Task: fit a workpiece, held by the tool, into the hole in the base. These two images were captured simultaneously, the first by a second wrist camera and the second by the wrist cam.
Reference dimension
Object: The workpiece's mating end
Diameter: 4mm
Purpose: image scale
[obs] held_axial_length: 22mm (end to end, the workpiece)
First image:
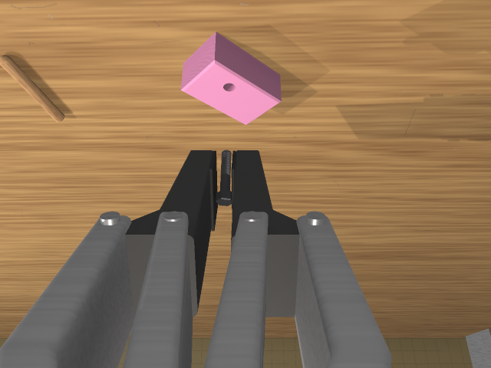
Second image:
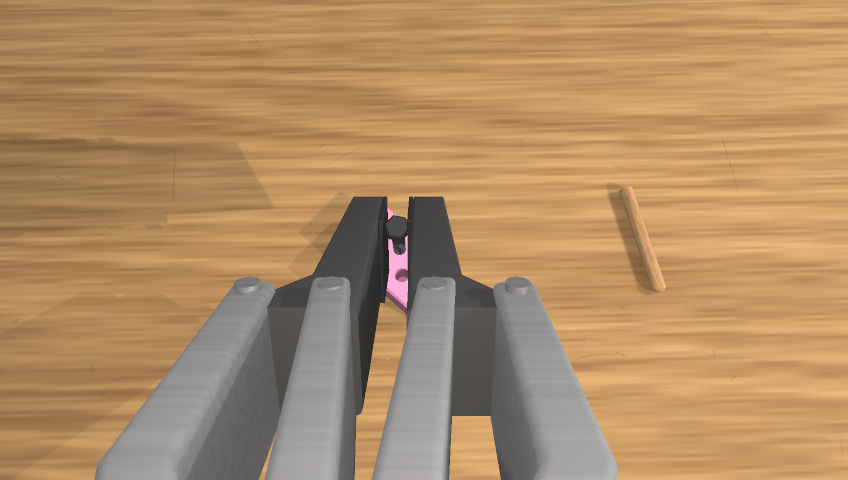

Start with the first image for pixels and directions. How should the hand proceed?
It's lined up and straight, so slide it straight in.
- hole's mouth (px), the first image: [229, 87]
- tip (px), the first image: [226, 152]
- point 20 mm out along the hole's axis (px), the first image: [228, 124]
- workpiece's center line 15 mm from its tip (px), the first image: [225, 185]
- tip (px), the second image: [399, 249]
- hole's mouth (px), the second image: [401, 275]
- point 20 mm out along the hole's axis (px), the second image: [399, 261]
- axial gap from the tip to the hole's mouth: 34.0 mm
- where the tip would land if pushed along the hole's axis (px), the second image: [403, 275]
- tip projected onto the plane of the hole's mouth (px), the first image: [228, 87]
